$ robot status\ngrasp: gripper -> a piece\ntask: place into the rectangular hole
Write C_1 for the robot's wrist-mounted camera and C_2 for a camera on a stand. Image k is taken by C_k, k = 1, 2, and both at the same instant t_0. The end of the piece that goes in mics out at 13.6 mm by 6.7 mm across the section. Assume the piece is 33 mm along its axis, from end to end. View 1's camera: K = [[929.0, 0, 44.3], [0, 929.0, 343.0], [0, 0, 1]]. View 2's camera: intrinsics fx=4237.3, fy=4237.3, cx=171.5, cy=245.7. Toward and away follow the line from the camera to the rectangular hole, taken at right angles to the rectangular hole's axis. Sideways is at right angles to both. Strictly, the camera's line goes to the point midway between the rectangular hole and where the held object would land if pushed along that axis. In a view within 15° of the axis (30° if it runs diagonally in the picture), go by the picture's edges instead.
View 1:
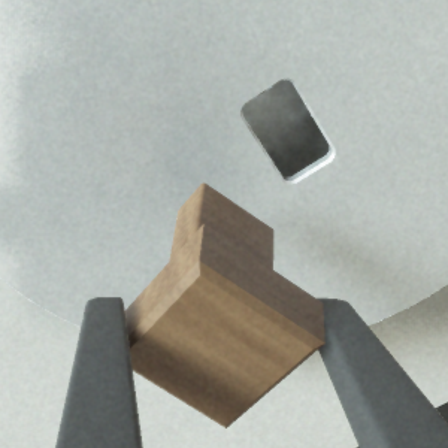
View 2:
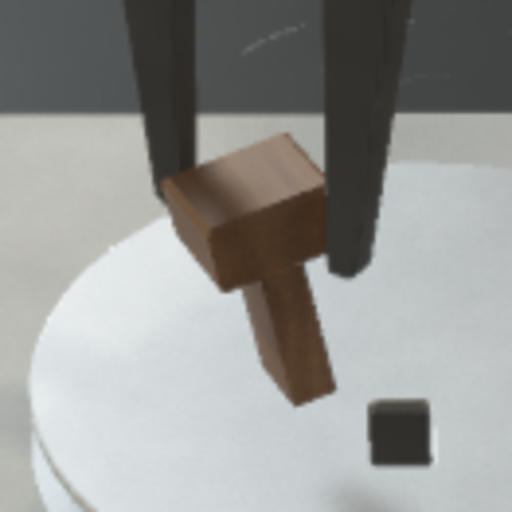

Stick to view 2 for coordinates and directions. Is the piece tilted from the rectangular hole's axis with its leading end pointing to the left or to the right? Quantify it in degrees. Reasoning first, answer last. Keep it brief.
Leading end at [299, 377]
30 mm back along its center line: [251, 196]
If it were straight, that would be at [297, 196]
The difference has a component of 46.5 px to the left
At about 7.39 px/mm, that's 46.5 / 7.39 = 6.3 mm
Its tail end leans asin(6.3 / 30) = 12° that way, so its leading end points to the right
Final answer: Right, 12°
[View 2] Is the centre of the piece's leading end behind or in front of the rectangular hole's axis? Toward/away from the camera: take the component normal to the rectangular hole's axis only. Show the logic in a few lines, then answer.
View 2: leading end at [299, 377], rectangular hole at [401, 432]
View 1: leading end at [225, 221], rectangular hole at [288, 133]
Let g be the gap along the axis, d the offset away from view 2's camera, and s the offset to the right in view 2
s ≈ -14.3 mm
In view 2 it looks 7.5 mm out along the axis: 0.81 g + 0.59 d + 0.01 s = 7.5
In view 1 it looks 6.4 mm out along the axis: 0.42 g - 0.91 d - 0.01 s = 6.4
Solving: g = 10.8 mm, d = -1.9 mm
Final answer: In front
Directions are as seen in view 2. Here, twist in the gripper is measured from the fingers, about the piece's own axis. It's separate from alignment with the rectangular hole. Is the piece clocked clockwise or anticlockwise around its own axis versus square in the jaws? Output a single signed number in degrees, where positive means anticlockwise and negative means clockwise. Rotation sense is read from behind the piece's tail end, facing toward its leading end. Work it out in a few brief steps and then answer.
Across its leading end, its midline runs from [277, 386] to [321, 369]
Square in the fingers, that would run from [284, 390] to [313, 365]
So it's rolled about 31° clockwise
Final answer: -31
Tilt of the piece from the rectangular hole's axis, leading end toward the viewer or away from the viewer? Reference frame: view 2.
Toward
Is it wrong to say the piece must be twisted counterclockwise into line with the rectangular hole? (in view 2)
Yes
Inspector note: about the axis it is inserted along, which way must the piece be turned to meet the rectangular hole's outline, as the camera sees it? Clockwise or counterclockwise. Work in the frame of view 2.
clockwise
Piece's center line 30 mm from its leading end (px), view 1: [214, 342]
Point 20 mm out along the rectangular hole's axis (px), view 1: [319, 185]
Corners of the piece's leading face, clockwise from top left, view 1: [203, 181], [275, 230], [247, 259], [176, 212]
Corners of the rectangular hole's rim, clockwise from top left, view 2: [370, 400], [430, 400], [433, 465], [371, 465]
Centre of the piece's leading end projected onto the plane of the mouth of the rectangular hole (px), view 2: [299, 440]
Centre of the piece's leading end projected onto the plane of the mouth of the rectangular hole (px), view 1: [215, 191]
